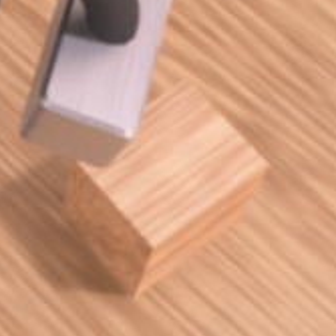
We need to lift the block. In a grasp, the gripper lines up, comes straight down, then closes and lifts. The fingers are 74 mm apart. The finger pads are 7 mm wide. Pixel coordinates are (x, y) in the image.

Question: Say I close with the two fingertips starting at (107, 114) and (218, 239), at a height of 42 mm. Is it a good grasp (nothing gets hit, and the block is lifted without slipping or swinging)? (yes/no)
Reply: yes
